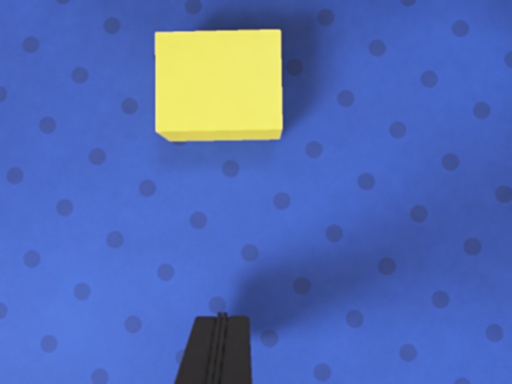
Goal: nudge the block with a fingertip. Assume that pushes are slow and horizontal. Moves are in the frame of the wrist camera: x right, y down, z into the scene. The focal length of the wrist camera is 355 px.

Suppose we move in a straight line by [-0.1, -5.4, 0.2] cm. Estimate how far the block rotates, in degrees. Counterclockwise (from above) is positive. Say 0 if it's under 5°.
0

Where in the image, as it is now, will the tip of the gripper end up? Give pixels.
[221, 122]

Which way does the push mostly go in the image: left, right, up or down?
up

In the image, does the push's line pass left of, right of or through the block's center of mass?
Through it
